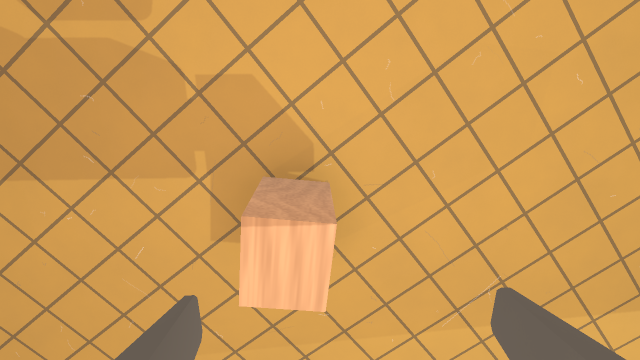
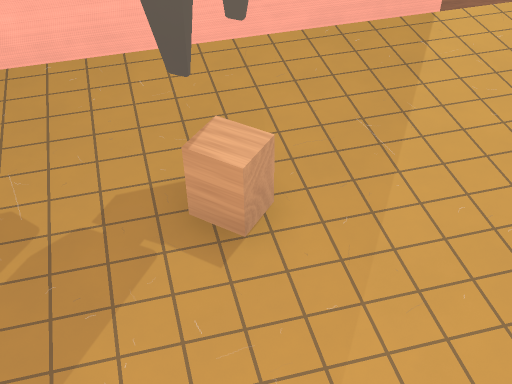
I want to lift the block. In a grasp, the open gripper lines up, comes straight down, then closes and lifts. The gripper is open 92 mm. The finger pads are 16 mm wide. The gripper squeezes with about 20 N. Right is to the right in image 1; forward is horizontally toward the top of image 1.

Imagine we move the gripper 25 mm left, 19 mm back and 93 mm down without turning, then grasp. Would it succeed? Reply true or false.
true

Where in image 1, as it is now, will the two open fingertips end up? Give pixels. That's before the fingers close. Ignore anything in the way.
(215, 232) and (363, 229)

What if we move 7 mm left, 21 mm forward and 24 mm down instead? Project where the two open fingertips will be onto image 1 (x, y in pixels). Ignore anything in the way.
(197, 220) and (447, 215)

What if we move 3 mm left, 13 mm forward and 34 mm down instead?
(218, 228) and (443, 223)

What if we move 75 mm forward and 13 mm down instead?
(185, 56) and (511, 53)

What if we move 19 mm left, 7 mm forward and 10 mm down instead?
(151, 276) and (425, 270)

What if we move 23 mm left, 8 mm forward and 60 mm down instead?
(193, 213) and (380, 209)

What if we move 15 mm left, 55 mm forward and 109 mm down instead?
(228, 109) and (380, 107)

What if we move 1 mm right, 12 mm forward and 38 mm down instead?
(231, 226) and (450, 221)

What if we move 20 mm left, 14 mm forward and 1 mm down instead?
(129, 275) and (436, 268)
